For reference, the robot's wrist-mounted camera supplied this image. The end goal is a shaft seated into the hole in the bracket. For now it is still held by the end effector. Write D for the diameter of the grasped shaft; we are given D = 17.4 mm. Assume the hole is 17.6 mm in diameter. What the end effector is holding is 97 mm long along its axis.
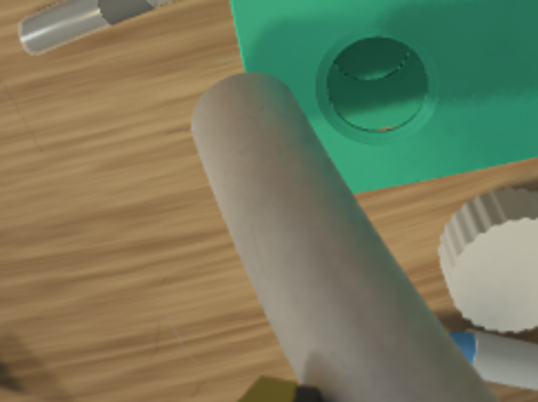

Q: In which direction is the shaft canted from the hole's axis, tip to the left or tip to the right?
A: Left

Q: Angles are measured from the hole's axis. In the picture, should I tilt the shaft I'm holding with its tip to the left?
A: No

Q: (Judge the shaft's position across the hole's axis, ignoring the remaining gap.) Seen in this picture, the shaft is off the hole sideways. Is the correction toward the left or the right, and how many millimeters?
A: Toward the right, 21.7 mm

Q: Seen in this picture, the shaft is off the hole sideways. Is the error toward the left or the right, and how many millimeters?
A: Toward the left, 21.7 mm

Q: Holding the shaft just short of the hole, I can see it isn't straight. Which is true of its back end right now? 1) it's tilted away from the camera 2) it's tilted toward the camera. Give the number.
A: 1

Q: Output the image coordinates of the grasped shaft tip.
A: [245, 120]

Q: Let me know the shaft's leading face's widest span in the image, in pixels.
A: 109

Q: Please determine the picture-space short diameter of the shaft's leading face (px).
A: 89

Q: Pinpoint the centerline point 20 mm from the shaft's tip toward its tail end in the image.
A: [287, 207]

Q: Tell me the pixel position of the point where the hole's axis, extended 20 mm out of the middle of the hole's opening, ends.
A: [389, 137]

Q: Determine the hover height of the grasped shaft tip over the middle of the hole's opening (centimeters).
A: 1.18

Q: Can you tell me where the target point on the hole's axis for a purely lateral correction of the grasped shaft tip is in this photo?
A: [384, 115]

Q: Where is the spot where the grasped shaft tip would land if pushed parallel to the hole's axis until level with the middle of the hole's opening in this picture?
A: [251, 91]

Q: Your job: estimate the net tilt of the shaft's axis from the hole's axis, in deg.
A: 24
